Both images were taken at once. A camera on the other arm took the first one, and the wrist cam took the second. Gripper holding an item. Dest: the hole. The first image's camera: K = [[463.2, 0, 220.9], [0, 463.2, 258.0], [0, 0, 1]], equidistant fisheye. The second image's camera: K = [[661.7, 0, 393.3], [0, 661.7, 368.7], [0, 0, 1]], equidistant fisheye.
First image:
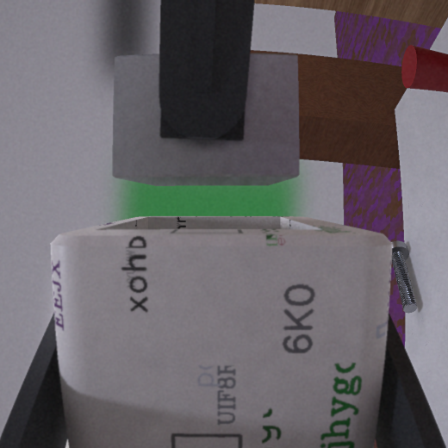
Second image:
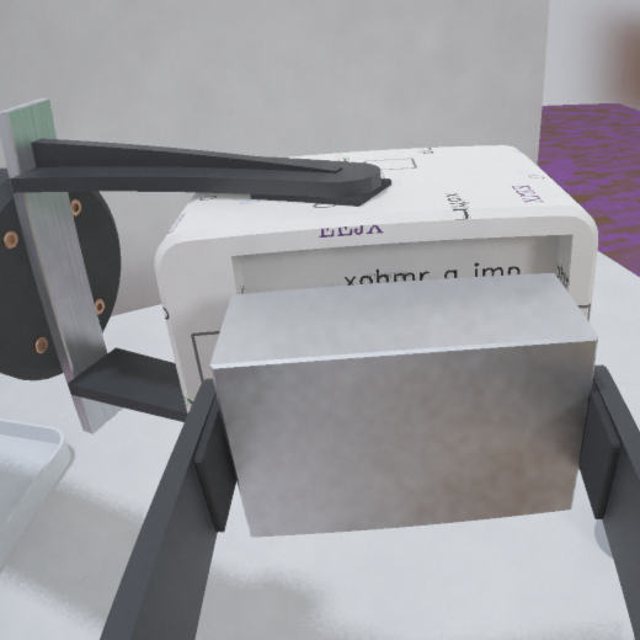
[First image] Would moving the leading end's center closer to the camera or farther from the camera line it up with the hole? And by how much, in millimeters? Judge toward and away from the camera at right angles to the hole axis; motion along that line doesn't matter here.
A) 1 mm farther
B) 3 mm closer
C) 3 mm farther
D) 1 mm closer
C
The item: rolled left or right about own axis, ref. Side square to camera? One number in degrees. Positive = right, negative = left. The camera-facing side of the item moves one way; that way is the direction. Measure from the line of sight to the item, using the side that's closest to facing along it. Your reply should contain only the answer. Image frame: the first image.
-1.5
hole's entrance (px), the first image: [212, 221]
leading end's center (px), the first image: [209, 182]
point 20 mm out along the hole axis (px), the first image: [212, 142]
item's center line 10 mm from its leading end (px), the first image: [209, 141]
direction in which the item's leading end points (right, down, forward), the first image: [0.00, 0.99, 0.13]
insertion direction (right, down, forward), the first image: [0.00, 0.99, 0.13]
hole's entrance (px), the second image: [408, 343]
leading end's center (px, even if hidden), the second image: [398, 367]
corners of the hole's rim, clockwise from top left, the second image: [231, 256], [573, 234], [555, 417], [263, 441]
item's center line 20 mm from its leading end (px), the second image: [409, 433]
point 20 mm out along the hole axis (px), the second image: [419, 400]
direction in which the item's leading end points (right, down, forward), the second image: [-0.08, -0.52, 0.85]
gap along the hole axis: 10 mm
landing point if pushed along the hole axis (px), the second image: [394, 341]
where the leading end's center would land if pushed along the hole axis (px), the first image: [209, 221]
